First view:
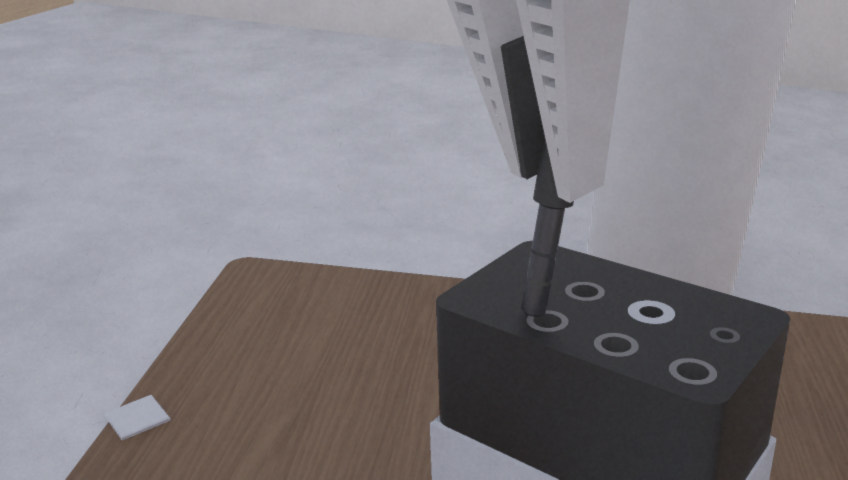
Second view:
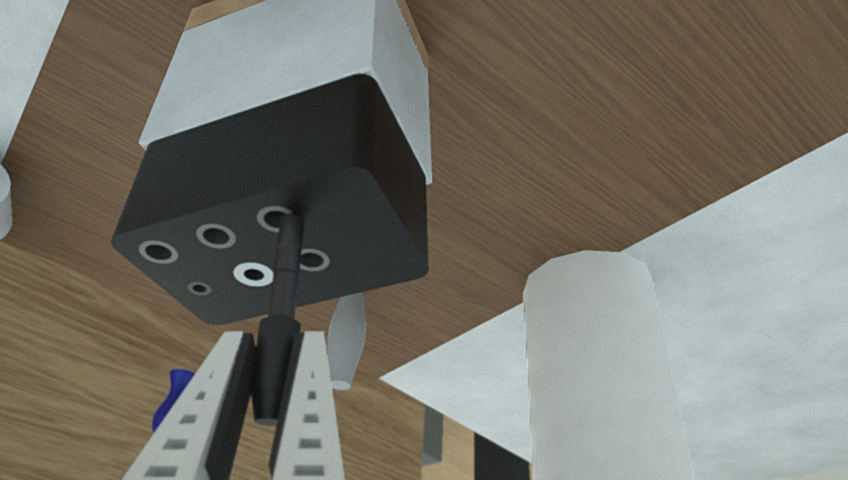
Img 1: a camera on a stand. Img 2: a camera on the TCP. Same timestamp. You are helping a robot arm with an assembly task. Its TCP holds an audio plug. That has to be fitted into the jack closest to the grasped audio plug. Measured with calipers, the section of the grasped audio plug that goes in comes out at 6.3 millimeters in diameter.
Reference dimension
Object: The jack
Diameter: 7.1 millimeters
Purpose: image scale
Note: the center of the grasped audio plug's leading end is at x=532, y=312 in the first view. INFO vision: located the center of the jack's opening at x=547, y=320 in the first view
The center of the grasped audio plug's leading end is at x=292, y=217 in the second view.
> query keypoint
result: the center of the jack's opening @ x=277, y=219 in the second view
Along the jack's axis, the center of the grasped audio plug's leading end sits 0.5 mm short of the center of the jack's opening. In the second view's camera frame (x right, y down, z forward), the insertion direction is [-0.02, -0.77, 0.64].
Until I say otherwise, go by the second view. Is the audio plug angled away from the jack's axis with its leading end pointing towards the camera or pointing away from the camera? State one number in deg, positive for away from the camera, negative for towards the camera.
-9.4
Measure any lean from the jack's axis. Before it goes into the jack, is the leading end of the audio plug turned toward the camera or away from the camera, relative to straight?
toward
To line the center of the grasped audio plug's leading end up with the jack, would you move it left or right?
left
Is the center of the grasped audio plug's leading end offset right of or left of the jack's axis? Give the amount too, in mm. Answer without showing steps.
right, 3.9 mm
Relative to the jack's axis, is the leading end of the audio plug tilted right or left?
left
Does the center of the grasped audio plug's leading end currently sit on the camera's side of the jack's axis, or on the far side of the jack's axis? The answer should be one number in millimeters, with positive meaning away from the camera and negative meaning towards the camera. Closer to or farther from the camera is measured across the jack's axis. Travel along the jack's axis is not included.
-2.3
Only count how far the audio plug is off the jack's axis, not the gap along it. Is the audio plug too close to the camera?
Yes.
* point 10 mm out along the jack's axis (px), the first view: x=548, y=285
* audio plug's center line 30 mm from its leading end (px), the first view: x=553, y=201
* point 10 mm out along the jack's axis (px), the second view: x=272, y=248
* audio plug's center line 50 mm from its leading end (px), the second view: x=270, y=408
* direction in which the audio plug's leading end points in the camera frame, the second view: [-0.01, -0.87, 0.50]
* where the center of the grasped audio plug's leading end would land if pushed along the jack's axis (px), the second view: x=293, y=216
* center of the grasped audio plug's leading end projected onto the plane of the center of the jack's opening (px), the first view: x=532, y=314
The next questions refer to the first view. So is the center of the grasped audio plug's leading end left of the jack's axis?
yes
